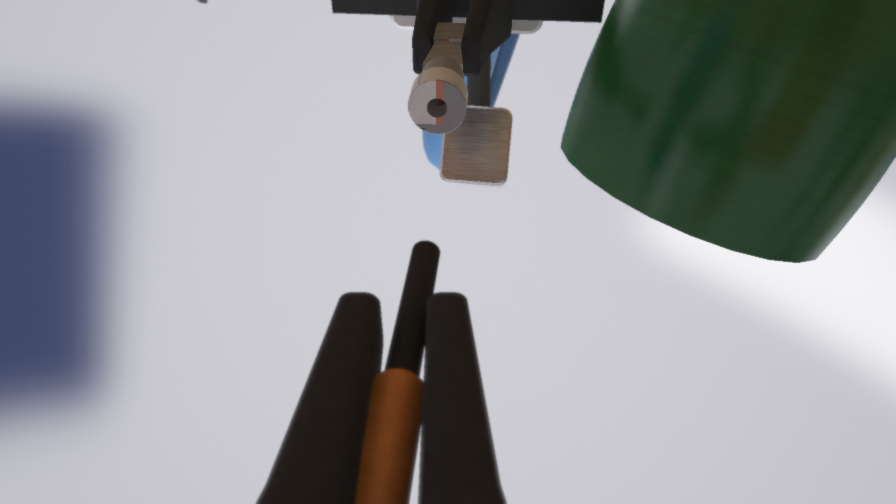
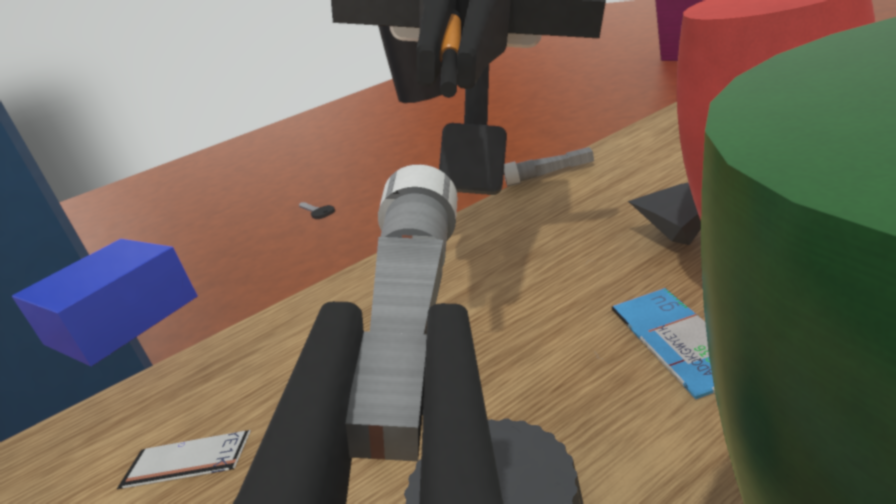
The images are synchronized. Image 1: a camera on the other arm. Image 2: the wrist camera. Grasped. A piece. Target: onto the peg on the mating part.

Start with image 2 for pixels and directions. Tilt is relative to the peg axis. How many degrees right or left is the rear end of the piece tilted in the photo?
1.6° left.
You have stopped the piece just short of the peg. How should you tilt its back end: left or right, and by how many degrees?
Right, 1.6°
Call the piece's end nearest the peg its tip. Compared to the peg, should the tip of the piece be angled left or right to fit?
Left.
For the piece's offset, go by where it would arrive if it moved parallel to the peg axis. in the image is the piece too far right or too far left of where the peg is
too far left
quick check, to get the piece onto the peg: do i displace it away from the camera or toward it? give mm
away from the camera, 1.5 mm
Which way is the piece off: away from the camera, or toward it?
toward
